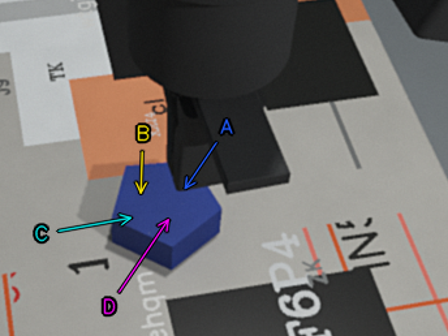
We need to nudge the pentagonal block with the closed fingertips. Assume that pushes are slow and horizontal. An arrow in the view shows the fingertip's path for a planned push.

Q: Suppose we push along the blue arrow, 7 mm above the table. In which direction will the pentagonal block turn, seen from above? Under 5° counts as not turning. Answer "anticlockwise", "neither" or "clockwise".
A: neither
